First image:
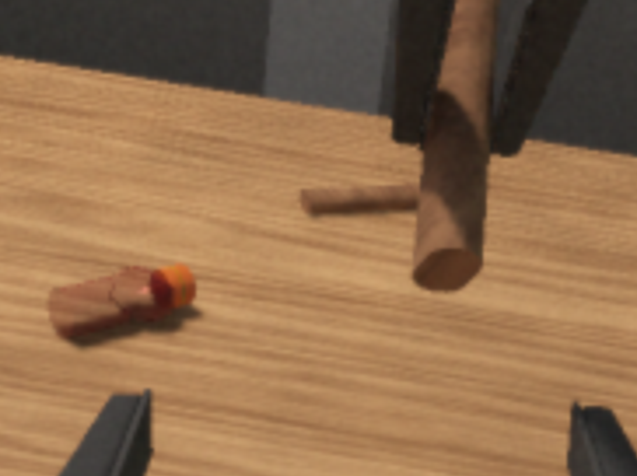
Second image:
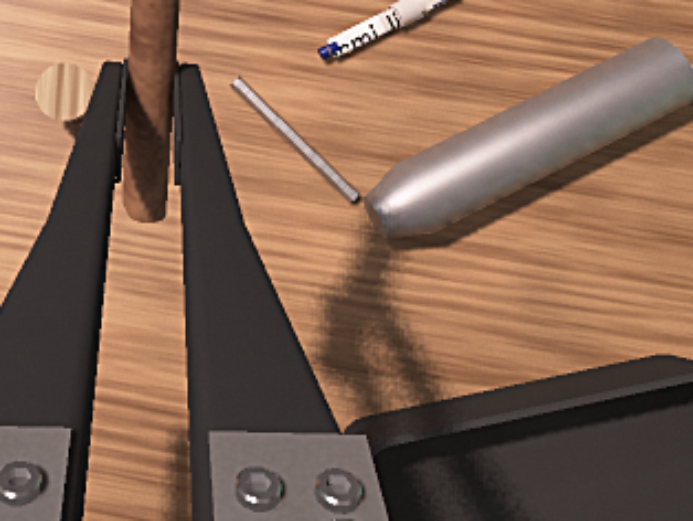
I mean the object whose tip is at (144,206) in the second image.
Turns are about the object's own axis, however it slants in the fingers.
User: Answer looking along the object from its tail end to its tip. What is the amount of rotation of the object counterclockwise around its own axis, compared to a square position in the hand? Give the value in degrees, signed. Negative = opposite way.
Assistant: 16
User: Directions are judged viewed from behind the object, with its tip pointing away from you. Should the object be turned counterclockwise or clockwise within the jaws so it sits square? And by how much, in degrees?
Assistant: 16° clockwise
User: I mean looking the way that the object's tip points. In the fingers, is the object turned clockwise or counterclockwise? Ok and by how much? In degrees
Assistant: 16° counterclockwise
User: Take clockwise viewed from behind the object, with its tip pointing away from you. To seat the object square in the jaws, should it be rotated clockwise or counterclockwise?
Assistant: Clockwise
